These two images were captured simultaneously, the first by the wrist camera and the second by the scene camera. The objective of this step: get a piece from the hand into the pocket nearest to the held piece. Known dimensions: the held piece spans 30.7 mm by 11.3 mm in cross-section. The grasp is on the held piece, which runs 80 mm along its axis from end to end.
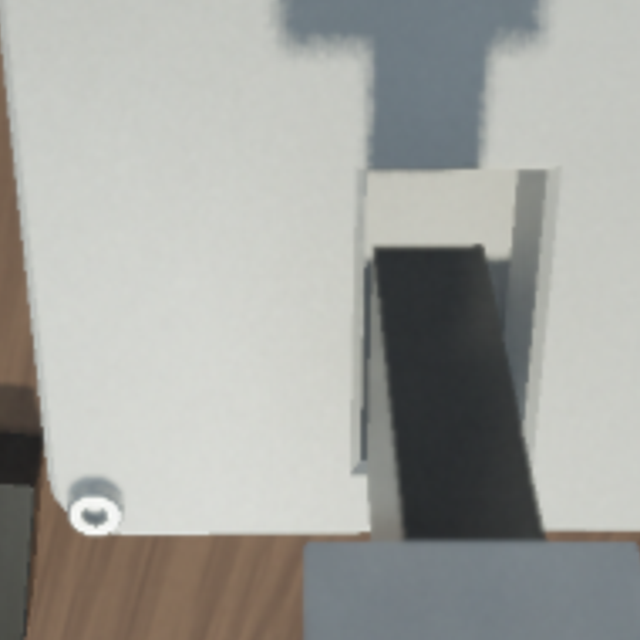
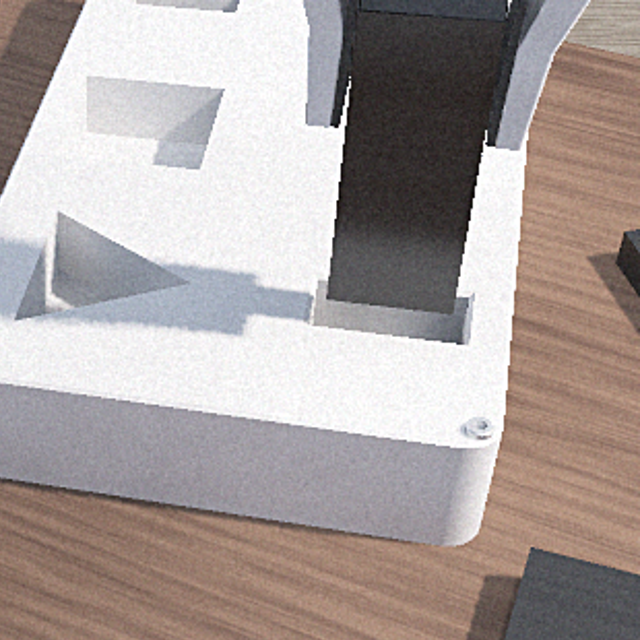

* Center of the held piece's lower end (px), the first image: (421, 367)
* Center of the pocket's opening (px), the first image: (449, 329)
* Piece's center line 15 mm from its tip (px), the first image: (433, 453)
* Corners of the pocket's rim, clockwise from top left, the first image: (367, 176), (549, 175), (522, 464), (360, 466)
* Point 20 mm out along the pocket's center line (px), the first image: (467, 440)
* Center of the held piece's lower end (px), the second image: (391, 293)
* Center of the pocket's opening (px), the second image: (389, 307)
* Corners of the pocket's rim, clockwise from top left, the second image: (317, 275), (469, 293), (464, 341), (308, 321)
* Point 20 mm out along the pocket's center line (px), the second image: (399, 244)
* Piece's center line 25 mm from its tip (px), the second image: (403, 211)
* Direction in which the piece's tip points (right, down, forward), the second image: [0.07, 0.69, 0.72]
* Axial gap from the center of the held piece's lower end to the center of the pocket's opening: 7 mm
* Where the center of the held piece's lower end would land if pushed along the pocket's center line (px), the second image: (387, 316)
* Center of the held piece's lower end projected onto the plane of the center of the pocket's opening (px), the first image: (416, 328)

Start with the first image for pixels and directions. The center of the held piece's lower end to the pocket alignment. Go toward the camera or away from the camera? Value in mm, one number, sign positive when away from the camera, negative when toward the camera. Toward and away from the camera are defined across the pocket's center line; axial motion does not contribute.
1

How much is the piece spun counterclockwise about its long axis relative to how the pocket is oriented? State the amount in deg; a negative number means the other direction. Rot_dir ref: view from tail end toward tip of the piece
0

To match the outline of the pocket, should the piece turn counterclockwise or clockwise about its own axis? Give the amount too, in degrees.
0°
